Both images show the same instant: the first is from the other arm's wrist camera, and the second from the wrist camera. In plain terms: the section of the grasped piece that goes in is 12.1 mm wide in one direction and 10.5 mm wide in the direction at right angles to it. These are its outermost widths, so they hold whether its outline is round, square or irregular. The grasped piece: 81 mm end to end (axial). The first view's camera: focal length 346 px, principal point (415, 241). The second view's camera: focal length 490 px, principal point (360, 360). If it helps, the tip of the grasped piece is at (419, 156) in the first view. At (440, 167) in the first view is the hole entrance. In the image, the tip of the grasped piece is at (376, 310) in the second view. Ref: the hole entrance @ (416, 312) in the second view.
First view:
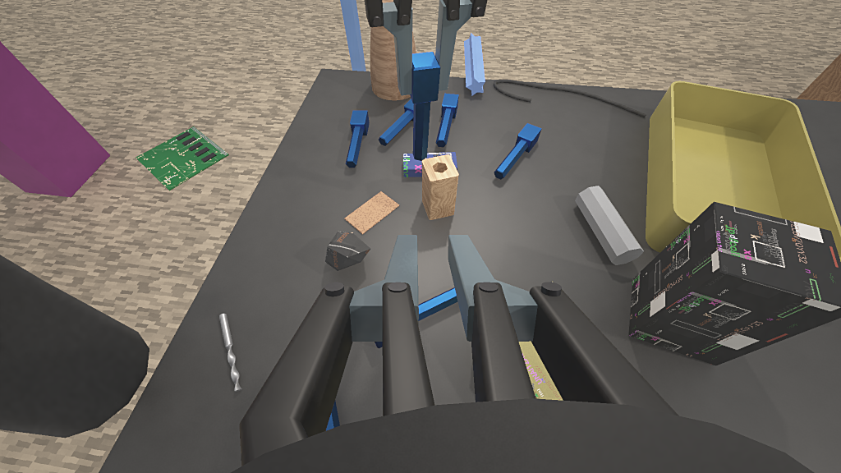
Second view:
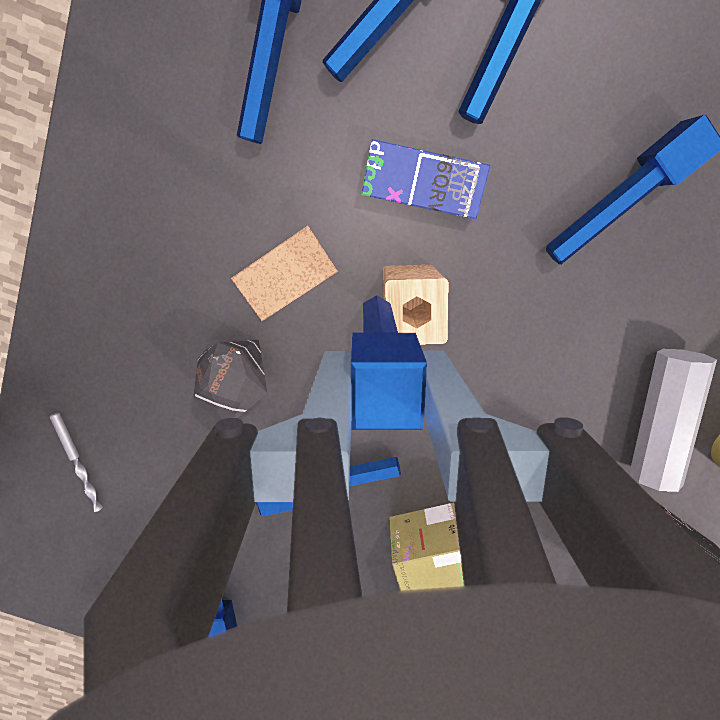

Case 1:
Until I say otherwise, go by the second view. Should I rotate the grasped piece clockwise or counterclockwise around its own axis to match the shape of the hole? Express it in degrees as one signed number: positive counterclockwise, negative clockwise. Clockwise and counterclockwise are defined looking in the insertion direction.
2.0
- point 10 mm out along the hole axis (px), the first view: (440, 158)
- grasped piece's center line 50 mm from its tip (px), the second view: (382, 353)
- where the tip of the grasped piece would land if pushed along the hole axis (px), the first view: (420, 168)
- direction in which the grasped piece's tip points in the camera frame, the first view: [-0.02, 0.53, 0.85]
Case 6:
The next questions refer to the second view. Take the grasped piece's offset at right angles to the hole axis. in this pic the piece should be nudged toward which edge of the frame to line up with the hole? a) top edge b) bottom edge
b
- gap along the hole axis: 12.9 mm
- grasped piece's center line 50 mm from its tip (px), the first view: (422, 103)
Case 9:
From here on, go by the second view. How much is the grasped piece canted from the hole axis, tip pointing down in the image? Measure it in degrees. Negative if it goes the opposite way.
-2.9
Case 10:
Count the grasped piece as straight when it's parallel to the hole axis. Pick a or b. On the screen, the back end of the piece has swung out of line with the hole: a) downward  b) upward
a
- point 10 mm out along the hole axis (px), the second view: (419, 317)
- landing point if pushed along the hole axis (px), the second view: (376, 304)
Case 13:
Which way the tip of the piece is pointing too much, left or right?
It points too much to the left.
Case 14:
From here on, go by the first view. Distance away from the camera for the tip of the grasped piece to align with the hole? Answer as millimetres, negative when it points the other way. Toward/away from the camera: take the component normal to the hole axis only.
1.1
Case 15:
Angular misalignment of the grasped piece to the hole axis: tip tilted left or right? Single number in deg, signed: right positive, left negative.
-2.3
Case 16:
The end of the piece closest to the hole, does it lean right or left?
It leans left.
